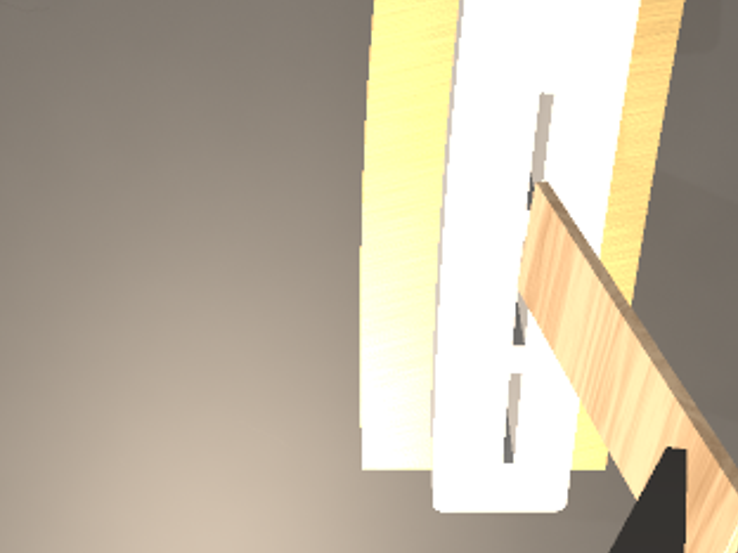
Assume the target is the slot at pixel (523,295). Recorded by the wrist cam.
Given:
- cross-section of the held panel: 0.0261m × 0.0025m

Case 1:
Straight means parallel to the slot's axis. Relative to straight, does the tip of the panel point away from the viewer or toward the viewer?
toward
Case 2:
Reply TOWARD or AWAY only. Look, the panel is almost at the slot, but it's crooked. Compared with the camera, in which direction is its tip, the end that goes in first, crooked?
TOWARD
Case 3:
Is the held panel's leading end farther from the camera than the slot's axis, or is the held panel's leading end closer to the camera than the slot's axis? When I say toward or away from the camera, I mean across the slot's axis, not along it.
Closer
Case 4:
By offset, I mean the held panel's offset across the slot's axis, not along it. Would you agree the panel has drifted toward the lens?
Yes
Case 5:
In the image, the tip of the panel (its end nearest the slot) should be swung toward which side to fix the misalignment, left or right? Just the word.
right
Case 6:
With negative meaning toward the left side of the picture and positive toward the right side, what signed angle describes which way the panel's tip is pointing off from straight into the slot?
-13°
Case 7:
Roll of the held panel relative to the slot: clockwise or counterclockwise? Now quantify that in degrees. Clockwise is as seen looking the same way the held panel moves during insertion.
0°
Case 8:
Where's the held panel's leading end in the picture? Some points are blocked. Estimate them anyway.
(531, 235)
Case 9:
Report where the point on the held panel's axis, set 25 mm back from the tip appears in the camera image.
(578, 314)
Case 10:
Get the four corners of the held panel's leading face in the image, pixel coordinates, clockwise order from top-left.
(535, 181), (547, 180), (527, 284), (516, 286)
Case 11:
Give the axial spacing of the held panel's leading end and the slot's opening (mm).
17.9
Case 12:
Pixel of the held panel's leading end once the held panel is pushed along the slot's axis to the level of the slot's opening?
(524, 203)
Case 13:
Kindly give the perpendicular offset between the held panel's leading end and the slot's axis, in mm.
22.5
